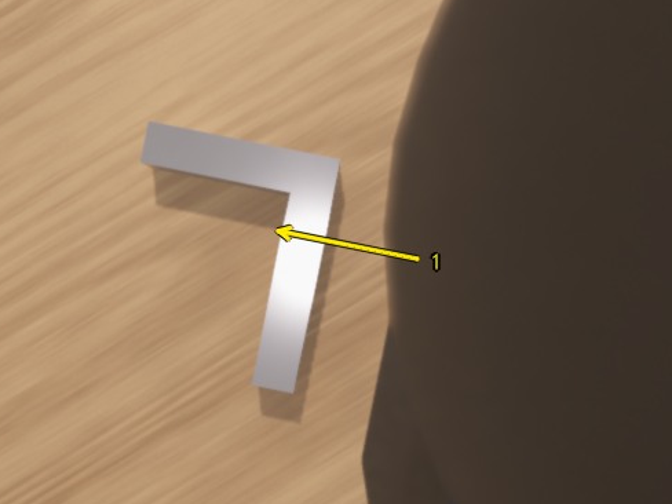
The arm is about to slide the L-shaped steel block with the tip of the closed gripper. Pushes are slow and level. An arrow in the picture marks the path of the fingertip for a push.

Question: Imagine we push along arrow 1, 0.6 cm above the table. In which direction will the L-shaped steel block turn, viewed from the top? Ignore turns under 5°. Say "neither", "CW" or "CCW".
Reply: neither
